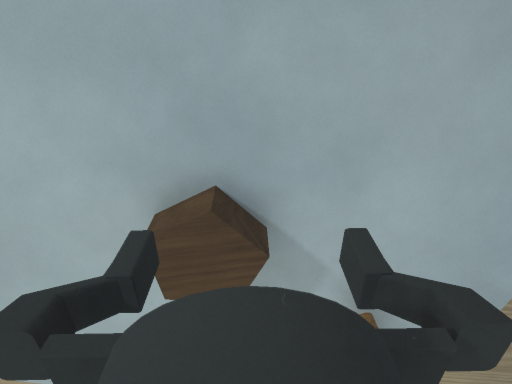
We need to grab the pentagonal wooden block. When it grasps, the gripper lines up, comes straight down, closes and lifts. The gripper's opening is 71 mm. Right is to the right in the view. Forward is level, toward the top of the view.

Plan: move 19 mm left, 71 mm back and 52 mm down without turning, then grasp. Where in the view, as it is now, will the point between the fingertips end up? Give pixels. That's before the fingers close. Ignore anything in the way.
[220, 282]

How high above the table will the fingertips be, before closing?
13 mm

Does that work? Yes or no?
Yes

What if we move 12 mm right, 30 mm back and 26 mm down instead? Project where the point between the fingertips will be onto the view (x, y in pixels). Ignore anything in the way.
[272, 260]

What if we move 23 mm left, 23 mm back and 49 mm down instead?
[208, 224]

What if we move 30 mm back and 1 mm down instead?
[250, 298]

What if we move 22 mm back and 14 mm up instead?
[250, 314]

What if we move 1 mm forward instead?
[249, 245]

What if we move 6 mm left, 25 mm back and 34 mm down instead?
[238, 243]

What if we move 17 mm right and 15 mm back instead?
[292, 275]

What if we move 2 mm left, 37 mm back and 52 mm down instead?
[245, 239]
